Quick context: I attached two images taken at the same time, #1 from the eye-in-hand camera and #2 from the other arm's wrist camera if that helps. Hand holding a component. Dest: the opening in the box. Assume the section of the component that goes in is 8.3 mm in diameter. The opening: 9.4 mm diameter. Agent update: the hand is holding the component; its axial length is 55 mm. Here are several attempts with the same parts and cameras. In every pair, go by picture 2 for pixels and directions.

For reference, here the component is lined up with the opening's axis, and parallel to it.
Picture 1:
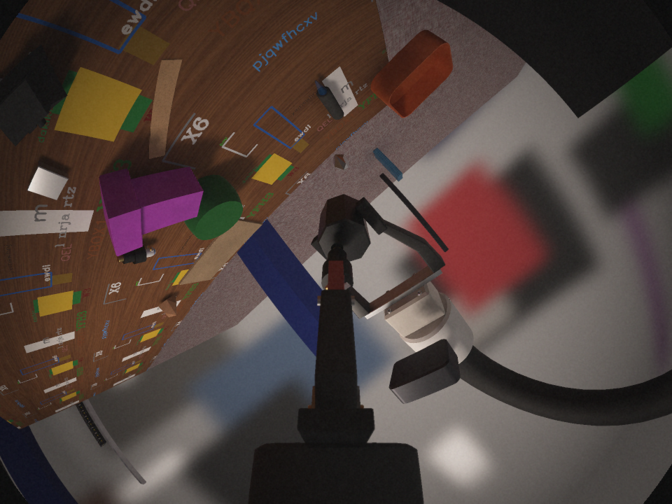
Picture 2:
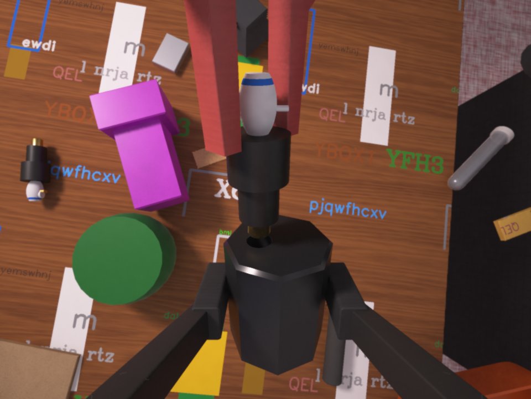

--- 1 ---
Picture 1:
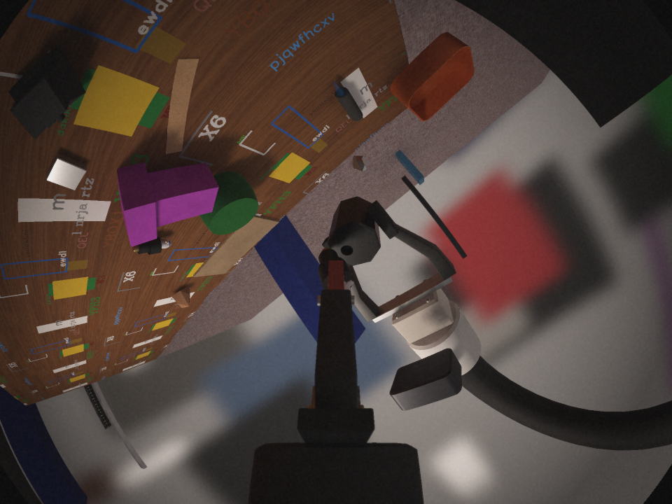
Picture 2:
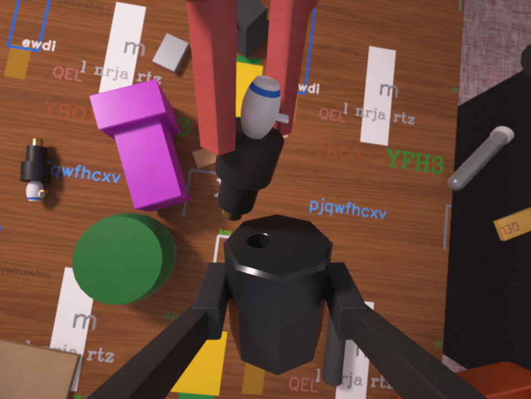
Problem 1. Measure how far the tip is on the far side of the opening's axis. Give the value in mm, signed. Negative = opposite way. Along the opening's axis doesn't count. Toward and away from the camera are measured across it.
12.3
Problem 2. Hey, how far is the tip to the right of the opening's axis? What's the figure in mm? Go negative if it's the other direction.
-10.1
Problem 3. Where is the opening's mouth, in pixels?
(259, 240)
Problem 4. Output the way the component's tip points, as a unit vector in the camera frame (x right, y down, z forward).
[-0.26, 0.73, 0.63]

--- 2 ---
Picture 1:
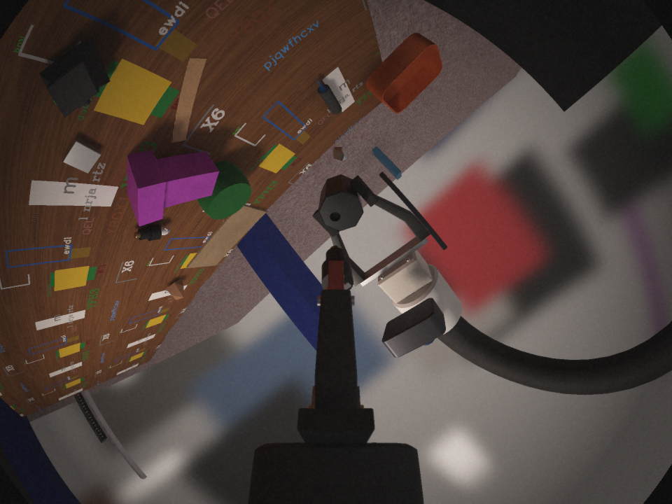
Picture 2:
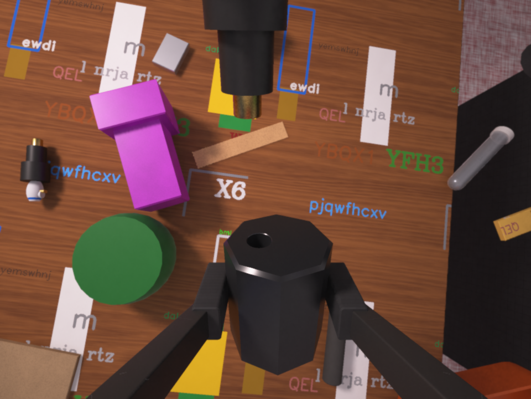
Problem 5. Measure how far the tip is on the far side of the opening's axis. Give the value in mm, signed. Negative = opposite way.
-3.1
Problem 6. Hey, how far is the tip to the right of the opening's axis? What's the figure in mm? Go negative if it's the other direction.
-3.1
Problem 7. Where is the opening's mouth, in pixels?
(259, 240)
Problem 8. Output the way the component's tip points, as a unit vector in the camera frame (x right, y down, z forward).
[-0.01, 0.86, 0.52]
